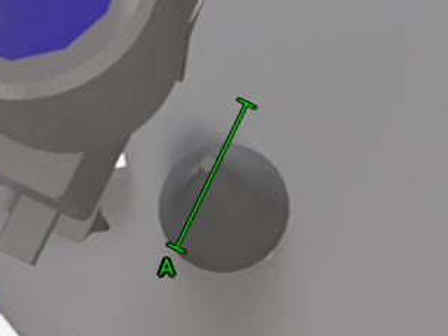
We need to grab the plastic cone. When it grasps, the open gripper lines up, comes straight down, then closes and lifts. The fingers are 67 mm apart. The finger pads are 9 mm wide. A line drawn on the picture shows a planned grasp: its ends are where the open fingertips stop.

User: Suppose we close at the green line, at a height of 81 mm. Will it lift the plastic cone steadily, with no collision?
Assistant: Yes.
